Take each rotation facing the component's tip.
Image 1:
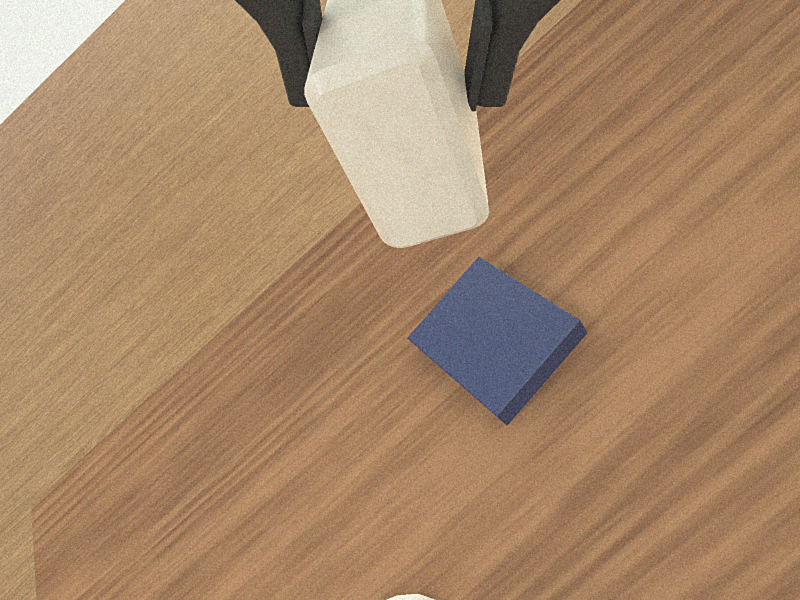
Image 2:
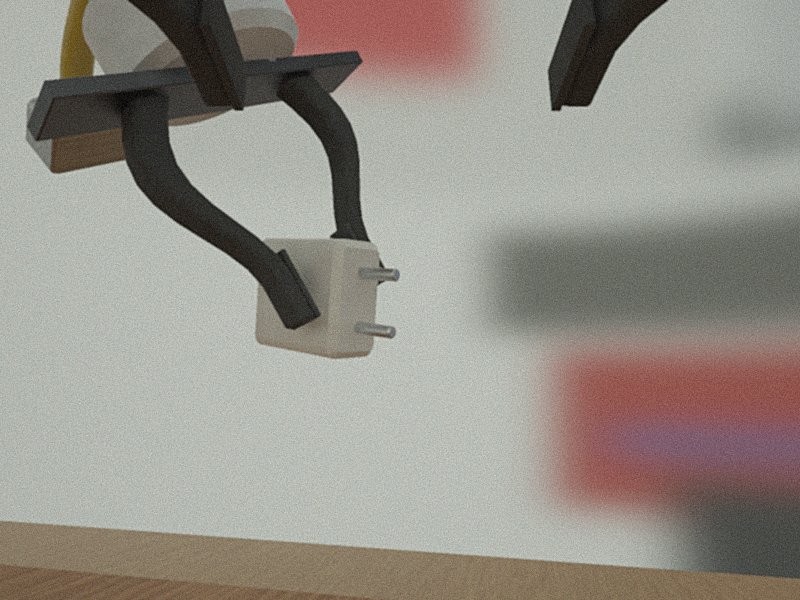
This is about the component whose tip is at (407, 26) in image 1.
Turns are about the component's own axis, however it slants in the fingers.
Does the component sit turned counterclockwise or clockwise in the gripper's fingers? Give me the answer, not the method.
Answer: Clockwise
